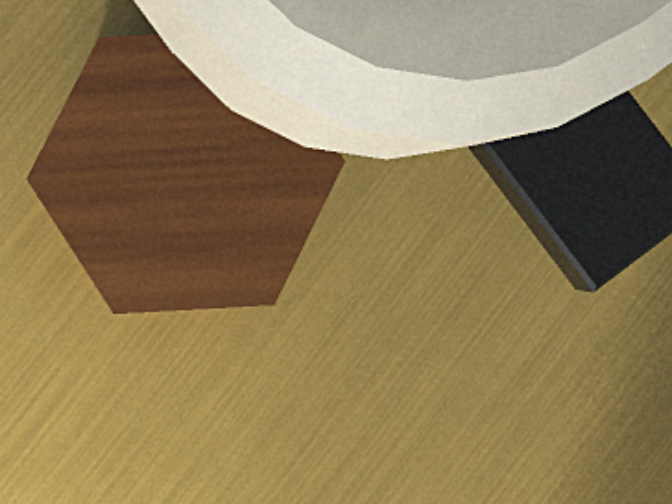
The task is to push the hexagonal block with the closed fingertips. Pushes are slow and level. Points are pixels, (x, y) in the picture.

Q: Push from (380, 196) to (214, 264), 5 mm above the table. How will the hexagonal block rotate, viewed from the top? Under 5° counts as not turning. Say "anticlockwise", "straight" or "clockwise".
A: clockwise
